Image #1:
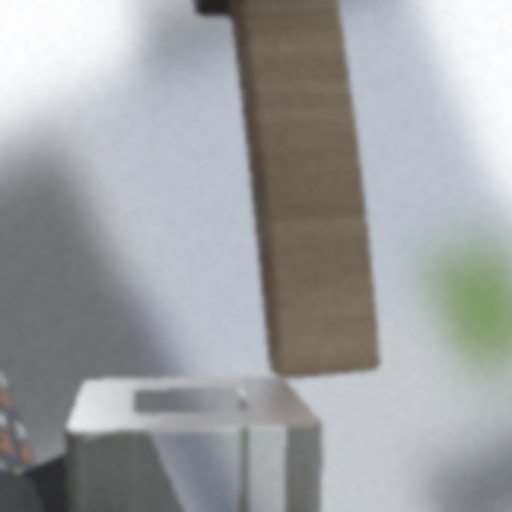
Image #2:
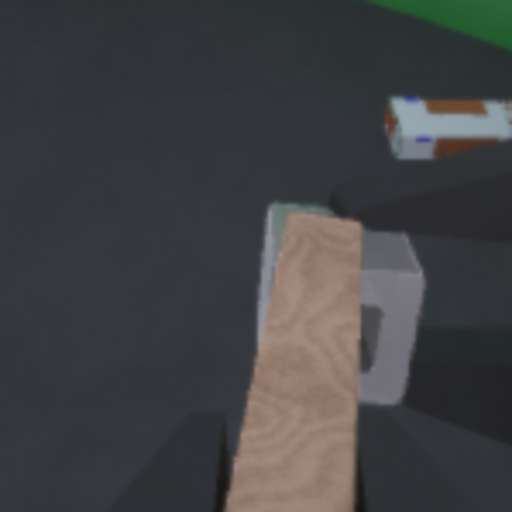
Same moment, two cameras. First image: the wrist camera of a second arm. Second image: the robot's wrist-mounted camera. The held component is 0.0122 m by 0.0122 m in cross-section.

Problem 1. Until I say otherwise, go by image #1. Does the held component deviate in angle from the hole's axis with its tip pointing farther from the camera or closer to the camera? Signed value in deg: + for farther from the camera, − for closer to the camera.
-6

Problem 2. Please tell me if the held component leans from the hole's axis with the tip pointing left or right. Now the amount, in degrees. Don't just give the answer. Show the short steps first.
Tip at [323, 372]
30 mm back along its center line: [298, 131]
If it were straight, that would be at [323, 126]
The difference has a component of 23.7 px left
At about 8.15 px/mm, that's 23.7 / 8.15 = 2.9 mm
Its rear end leans asin(2.9 / 30) = 6° that way, so its tip points right
Answer: right, 6 degrees

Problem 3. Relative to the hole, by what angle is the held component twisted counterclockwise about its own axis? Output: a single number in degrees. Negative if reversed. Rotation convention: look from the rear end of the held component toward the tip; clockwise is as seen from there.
-1

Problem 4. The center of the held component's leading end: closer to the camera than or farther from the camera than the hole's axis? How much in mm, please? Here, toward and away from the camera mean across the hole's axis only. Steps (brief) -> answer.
Image #1: tip at [323, 372], hole at [189, 399]
Image #2: tip at [320, 248], hole at [341, 338]
Let g be the gap along the axis, d the offset away from image #1's camera, and s the offset to the right in image #1
s ≈ 15.9 mm
In image #1 it looks 3.1 mm out along the axis: 0.98 g + 0.21 d - 0.02 s = 3.1
In image #2 it looks -0.3 mm across the axis (right is positive): -0.9 d + 0.44 s = -0.3
Solving: g = 1.8 mm, d = 8.1 mm
Answer: farther, 8.1 mm
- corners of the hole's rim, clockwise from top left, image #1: [134, 389], [238, 386], [252, 410], [132, 413]
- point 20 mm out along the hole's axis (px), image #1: [186, 222]
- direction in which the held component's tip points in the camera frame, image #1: [0.10, 0.99, 0.12]
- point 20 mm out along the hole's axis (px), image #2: [353, 400]
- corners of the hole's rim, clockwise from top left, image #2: [309, 302], [382, 308], [371, 372], [300, 367]
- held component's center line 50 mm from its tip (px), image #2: [296, 447]
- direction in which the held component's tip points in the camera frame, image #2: [0.08, -0.48, 0.87]
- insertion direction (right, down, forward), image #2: [-0.05, -0.42, 0.90]
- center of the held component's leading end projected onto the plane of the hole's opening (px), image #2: [319, 245]
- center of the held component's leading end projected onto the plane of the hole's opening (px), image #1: [322, 385]

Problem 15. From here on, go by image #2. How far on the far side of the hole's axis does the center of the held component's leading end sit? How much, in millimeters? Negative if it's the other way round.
-17.9

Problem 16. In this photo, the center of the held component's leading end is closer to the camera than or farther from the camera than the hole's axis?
closer
